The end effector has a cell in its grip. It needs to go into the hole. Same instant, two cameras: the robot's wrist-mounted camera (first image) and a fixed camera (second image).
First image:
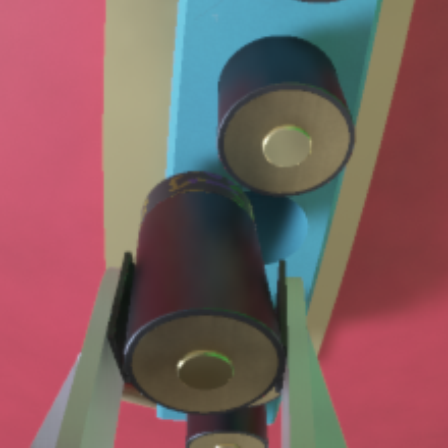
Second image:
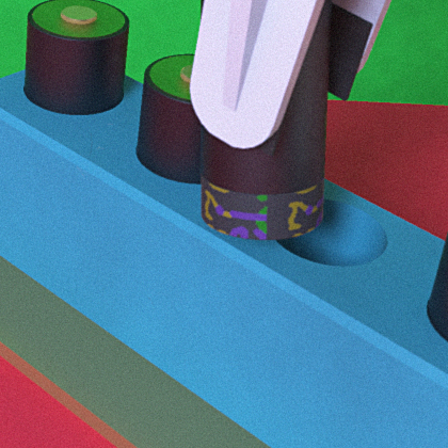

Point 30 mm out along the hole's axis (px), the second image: (351, 112)
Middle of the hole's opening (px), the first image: (255, 230)
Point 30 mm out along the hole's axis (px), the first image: (261, 321)
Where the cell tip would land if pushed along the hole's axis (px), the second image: (257, 239)
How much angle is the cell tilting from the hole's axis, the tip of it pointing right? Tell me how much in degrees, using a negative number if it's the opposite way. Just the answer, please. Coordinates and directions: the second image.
8
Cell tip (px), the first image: (197, 218)
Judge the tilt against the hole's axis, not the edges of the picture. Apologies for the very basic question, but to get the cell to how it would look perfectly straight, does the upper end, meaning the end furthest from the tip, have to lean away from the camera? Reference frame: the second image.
No
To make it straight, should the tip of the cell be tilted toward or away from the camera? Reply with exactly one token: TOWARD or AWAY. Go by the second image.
AWAY
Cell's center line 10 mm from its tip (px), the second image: (262, 172)
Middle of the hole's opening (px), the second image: (327, 230)
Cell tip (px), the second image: (261, 215)
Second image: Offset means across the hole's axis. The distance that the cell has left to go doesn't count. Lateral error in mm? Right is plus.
-14.6 mm
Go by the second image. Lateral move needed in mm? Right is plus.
14.6 mm
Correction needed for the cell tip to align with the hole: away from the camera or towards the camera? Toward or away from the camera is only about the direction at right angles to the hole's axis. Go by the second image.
Away
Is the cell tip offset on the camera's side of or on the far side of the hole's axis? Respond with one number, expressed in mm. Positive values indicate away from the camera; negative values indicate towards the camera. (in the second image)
-8.5
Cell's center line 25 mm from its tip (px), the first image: (200, 281)
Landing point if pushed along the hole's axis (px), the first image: (198, 202)
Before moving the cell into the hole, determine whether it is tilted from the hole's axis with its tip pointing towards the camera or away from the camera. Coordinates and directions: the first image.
Away
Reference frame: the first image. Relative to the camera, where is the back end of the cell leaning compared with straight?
Toward the camera
